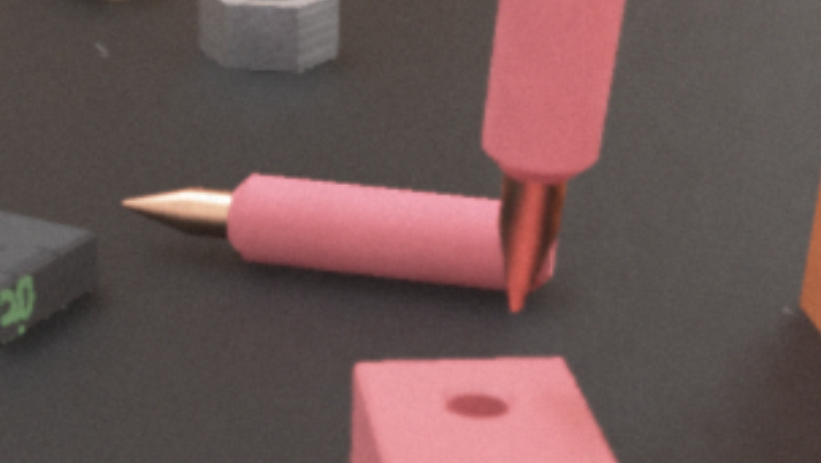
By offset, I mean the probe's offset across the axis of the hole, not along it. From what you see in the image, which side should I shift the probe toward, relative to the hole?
The left
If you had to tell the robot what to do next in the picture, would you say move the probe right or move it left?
I'd say move it left.
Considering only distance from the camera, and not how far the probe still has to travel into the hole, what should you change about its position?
Move it closer to the camera
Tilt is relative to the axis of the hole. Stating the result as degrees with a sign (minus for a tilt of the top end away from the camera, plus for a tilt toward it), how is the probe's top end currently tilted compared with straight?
+6°
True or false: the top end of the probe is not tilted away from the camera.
True
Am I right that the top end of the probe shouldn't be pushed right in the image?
Yes
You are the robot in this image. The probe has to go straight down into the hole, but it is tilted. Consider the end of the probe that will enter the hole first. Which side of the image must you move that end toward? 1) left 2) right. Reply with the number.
2
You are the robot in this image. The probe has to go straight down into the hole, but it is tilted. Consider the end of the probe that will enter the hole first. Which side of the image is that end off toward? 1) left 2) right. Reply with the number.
1
